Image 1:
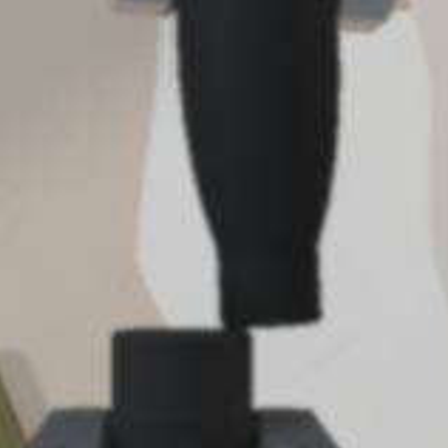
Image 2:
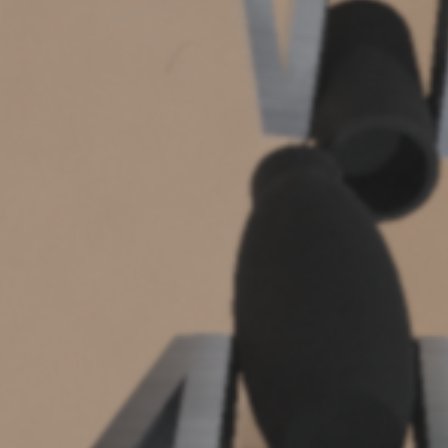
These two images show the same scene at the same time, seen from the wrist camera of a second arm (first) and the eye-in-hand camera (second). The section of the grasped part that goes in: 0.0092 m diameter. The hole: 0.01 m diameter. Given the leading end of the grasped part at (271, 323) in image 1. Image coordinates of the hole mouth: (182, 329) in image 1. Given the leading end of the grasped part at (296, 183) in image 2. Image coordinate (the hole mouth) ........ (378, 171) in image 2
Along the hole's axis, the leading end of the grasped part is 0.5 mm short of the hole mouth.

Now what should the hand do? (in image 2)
Tilt the grasped part's tail end 3° left and 2° to the far side, pivoting on its tip. Shift the grasped part 8.2 mm right. Then slide it straight in.
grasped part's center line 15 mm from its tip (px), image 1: (263, 155)
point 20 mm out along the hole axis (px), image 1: (182, 102)
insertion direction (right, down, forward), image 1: [0.00, 1.00, -0.08]
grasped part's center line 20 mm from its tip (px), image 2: (314, 289)
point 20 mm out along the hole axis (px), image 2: (396, 285)
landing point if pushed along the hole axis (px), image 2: (295, 181)
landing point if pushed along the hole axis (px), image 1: (271, 328)

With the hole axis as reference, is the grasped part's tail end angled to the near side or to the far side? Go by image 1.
near side

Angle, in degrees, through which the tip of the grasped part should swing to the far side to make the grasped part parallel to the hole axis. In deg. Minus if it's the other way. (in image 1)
-3

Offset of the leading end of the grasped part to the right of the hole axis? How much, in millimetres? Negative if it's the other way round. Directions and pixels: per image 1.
+7.9

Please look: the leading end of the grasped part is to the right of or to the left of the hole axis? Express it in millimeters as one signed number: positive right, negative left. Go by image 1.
+7.9

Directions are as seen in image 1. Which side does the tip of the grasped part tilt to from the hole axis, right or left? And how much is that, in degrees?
right, 3°

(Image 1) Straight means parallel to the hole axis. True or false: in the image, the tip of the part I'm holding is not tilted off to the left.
True
